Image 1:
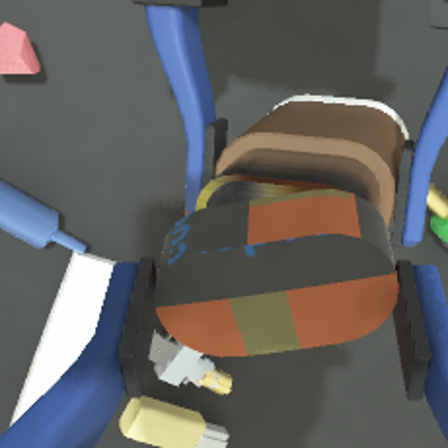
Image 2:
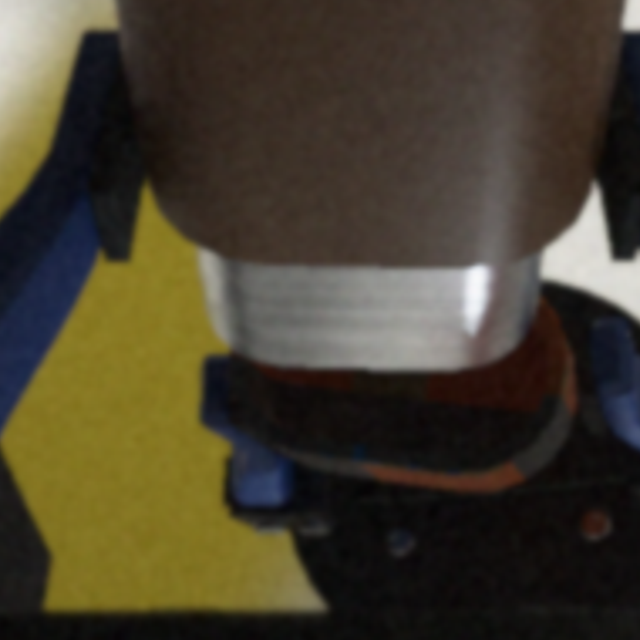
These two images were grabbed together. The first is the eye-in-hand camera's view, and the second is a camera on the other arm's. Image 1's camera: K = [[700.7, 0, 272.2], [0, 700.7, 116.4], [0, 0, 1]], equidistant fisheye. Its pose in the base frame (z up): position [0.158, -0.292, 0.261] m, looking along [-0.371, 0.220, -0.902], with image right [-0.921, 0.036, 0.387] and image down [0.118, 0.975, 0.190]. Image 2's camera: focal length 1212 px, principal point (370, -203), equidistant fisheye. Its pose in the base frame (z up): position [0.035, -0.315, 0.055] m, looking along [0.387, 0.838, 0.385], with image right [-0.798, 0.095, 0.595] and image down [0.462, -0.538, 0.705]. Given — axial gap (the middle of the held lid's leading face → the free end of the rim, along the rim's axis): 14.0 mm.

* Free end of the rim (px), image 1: (279, 227)
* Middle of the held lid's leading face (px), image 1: (275, 253)
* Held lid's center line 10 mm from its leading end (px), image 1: (275, 291)
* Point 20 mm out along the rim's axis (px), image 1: (253, 267)
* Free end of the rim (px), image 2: (370, 291)
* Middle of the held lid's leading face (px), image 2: (391, 362)
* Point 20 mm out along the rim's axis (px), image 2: (370, 383)
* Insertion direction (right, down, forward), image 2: [0.00, -0.85, -0.52]
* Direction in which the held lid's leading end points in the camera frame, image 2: [-0.24, -0.65, -0.72]
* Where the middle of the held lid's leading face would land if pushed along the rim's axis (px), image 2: (393, 295)
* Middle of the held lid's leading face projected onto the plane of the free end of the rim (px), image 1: (292, 226)

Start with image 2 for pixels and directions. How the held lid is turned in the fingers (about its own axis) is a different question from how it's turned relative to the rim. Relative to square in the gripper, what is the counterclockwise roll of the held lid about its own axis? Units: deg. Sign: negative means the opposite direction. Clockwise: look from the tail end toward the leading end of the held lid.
12

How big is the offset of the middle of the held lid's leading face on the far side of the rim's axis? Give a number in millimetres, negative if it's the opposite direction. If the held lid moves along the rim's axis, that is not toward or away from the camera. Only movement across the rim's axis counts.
-1

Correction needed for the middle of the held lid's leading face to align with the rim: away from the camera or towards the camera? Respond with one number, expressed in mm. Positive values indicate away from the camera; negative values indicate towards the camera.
1

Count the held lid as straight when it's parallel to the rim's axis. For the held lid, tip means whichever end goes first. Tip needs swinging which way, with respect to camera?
Away from the camera.

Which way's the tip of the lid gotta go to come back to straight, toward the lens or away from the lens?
Away

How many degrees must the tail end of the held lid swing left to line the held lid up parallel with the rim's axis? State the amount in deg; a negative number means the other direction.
14

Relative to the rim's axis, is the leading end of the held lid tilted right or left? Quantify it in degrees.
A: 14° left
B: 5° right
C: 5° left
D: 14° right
A

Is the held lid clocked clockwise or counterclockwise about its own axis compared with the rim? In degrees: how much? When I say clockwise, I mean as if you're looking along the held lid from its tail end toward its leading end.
Counterclockwise, 12°

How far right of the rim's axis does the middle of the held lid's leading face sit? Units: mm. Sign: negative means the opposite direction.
2

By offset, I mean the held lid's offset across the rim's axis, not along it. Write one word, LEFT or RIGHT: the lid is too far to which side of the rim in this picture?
RIGHT
